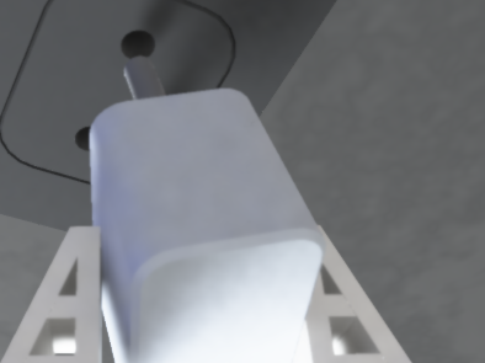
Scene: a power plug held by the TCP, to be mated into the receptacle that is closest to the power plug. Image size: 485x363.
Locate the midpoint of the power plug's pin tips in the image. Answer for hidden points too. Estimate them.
[136, 115]
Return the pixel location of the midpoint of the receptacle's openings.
[113, 94]
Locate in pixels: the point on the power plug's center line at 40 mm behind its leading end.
[212, 327]
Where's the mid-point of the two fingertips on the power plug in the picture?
[191, 246]
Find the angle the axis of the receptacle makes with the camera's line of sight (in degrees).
35 degrees
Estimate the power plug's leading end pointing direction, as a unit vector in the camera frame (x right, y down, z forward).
[-0.21, -0.67, 0.72]
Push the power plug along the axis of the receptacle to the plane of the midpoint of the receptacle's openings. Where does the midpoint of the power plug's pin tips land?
[135, 107]
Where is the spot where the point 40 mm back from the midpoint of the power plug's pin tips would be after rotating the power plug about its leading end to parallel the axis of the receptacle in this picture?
[159, 320]
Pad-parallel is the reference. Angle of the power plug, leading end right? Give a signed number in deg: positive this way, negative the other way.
-12
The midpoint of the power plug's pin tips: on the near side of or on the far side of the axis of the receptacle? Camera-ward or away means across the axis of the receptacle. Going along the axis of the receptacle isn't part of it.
far side
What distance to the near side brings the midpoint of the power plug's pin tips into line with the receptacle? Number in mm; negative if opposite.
3
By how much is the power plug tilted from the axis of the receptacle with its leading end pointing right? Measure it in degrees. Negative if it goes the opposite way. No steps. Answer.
-9
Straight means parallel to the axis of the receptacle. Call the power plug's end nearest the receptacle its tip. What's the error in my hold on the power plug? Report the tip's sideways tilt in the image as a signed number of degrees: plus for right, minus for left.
-9°
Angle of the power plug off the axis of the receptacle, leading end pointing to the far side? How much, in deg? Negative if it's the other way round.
-4
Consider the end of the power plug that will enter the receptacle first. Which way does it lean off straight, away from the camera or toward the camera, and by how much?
Toward the camera, 4°
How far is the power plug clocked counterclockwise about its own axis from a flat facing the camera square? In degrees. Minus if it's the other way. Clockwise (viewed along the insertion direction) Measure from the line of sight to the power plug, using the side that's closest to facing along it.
-16
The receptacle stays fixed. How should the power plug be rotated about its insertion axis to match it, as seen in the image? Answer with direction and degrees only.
clockwise 24 degrees
